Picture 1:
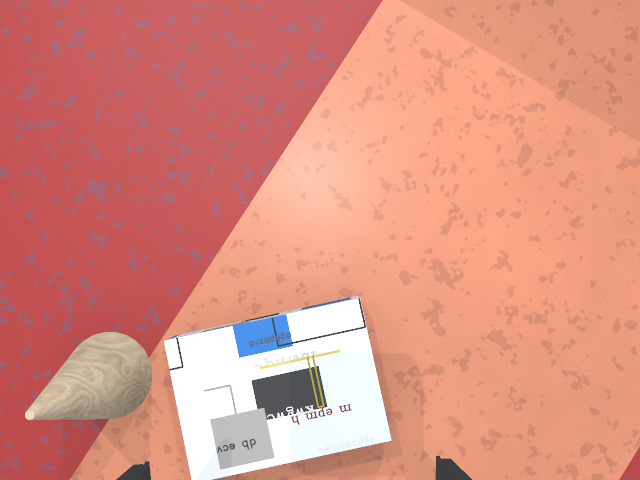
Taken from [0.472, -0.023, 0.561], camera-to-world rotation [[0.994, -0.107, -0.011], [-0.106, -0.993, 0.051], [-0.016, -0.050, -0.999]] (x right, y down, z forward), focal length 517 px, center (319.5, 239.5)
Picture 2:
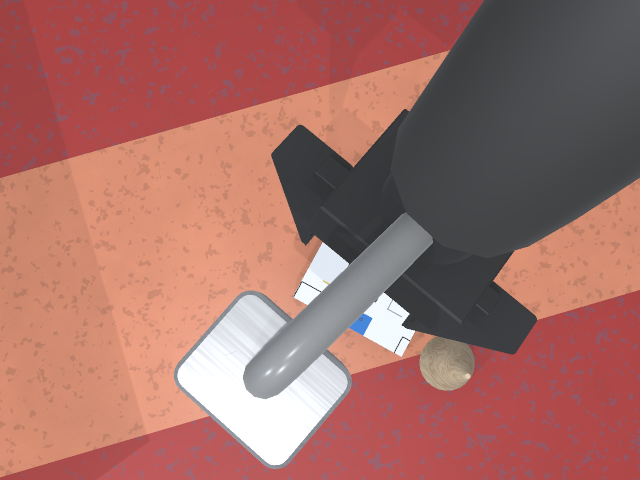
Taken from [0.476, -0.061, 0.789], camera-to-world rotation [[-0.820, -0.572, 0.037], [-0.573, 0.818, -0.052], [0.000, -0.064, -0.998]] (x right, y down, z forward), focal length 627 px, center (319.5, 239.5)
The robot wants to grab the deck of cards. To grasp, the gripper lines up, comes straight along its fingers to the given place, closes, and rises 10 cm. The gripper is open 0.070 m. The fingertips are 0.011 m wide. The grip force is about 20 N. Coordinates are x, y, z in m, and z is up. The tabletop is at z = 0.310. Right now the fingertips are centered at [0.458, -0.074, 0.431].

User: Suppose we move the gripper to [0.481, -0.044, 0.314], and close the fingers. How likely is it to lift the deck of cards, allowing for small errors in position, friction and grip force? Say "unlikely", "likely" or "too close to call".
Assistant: unlikely

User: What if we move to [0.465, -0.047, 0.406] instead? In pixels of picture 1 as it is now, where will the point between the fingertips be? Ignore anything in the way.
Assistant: [312, 349]

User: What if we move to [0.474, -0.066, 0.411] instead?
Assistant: [350, 413]
